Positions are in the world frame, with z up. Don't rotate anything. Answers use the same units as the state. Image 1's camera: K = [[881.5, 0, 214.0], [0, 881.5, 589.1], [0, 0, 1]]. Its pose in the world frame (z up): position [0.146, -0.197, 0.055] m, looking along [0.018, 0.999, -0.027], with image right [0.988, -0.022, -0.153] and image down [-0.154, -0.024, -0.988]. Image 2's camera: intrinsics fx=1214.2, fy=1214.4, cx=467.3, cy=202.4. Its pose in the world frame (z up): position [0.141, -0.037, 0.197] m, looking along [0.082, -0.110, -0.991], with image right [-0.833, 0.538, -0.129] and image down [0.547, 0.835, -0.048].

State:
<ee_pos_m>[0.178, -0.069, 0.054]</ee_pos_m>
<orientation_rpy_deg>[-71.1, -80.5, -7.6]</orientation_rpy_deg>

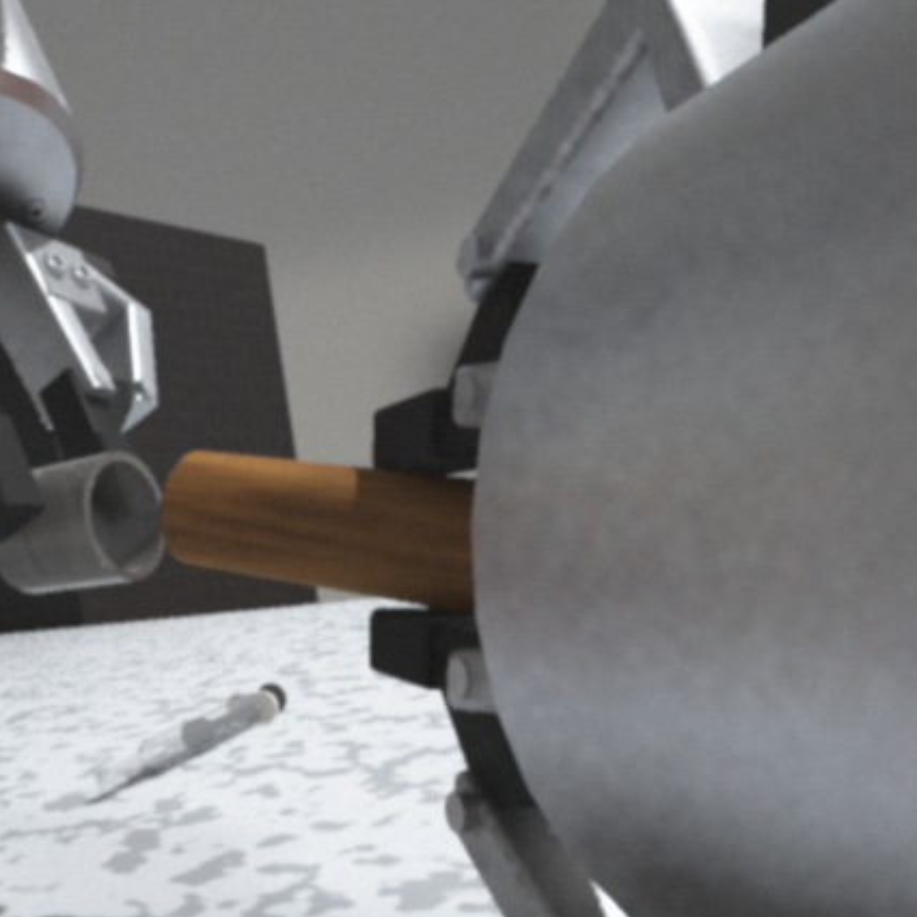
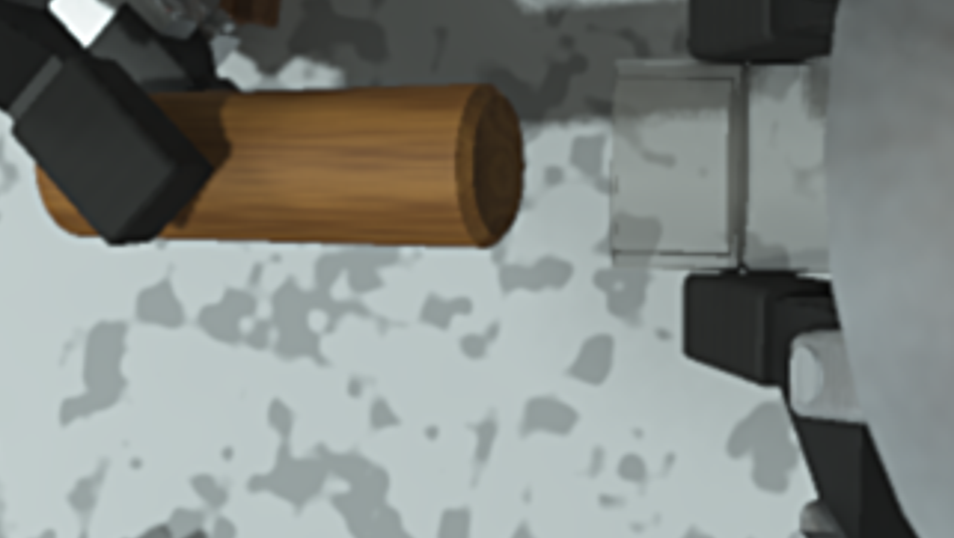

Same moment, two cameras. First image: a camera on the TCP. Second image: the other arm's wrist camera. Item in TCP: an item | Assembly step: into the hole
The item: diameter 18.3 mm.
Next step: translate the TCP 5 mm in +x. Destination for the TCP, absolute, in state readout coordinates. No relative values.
[0.183, -0.069, 0.054]
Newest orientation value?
[-71.1, -80.5, -7.6]
